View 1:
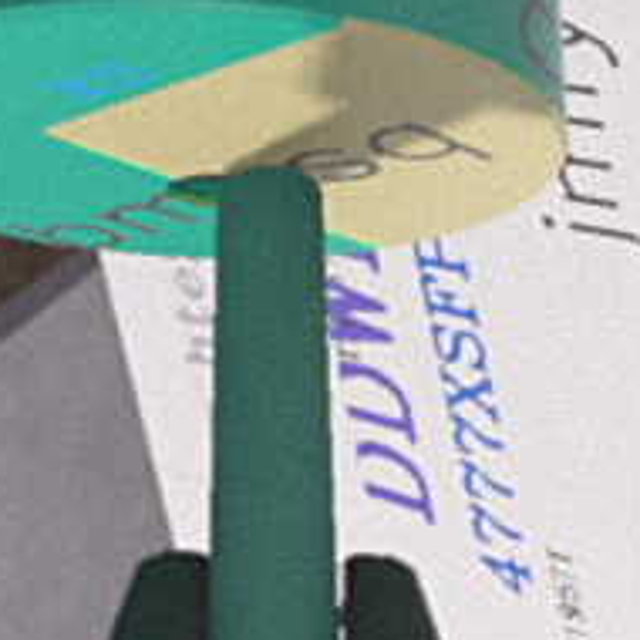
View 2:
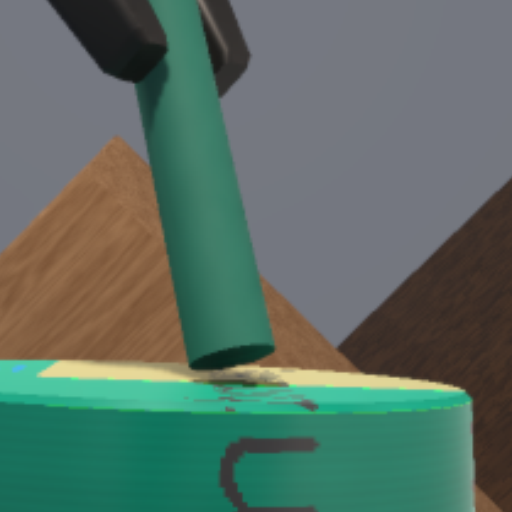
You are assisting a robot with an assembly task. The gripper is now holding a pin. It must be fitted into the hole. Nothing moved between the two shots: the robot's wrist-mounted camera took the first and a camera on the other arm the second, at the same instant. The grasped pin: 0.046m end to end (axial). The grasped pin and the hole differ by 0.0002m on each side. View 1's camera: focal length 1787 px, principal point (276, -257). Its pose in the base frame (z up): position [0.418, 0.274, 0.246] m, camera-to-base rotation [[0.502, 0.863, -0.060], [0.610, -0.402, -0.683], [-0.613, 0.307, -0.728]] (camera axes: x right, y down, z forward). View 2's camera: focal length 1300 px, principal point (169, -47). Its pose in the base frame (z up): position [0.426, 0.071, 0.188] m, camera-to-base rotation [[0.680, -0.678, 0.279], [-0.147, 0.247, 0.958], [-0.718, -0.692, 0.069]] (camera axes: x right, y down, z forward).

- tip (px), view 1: (269, 199)
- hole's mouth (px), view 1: (222, 191)
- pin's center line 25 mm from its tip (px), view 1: (272, 565)
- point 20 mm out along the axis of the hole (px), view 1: (207, 501)
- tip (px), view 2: (232, 357)
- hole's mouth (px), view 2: (239, 383)
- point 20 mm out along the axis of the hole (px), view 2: (244, 124)
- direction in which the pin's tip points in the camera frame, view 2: [0.19, 0.85, -0.50]
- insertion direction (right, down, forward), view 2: [-0.03, 0.97, -0.25]
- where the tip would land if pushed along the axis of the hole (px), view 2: (231, 378)
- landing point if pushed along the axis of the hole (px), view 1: (270, 175)
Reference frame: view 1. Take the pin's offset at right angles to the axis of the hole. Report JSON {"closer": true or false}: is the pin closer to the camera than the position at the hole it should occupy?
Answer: {"closer": true}
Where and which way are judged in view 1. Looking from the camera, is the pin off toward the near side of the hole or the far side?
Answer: Near side
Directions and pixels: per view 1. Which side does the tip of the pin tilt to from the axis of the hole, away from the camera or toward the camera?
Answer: away
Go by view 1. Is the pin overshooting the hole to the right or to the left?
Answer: right
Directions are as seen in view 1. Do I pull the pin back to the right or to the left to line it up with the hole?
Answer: left
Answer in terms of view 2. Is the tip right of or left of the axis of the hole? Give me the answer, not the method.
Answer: left
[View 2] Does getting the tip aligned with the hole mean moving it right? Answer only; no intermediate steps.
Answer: yes
